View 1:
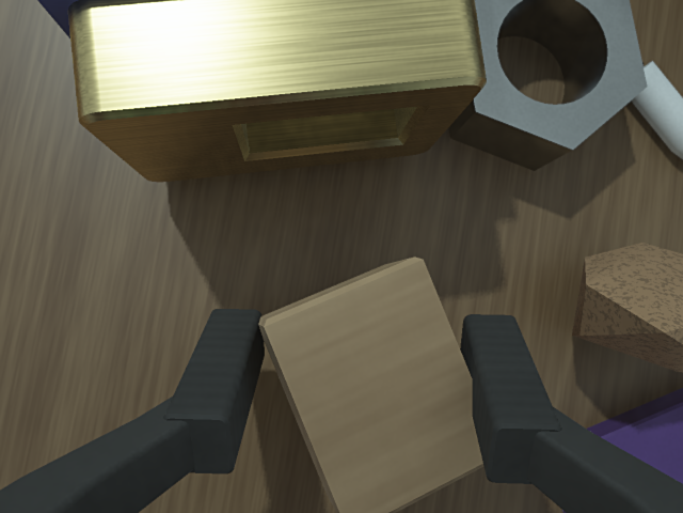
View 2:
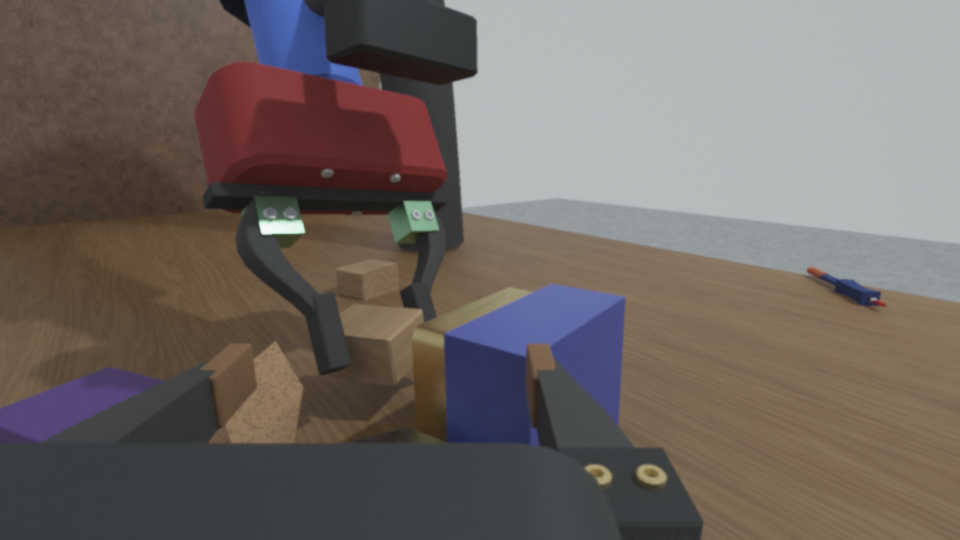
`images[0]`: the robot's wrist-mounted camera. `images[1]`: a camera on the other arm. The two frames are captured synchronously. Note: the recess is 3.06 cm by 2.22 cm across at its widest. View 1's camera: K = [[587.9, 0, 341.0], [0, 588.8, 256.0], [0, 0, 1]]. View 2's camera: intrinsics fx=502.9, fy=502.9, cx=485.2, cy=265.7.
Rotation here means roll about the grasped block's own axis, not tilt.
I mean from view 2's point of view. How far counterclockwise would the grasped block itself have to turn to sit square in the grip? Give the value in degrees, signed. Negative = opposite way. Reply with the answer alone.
-14.6
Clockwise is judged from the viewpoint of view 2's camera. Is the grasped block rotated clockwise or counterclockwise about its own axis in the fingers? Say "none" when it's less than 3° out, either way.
counterclockwise
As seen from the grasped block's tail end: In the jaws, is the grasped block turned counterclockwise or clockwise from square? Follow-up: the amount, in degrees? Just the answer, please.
14.6° clockwise
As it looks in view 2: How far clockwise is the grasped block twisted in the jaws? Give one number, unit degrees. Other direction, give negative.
-14.6
